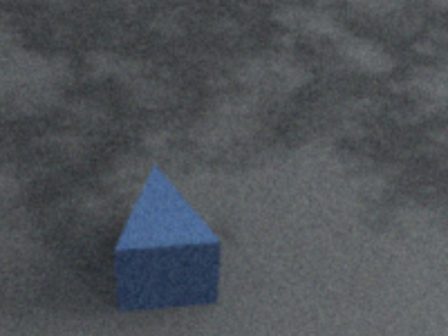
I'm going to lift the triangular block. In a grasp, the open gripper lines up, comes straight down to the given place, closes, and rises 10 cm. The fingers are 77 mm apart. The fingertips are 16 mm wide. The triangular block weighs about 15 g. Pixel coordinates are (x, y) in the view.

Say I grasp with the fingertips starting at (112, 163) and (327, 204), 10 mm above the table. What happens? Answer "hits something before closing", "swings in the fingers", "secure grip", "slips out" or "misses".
misses
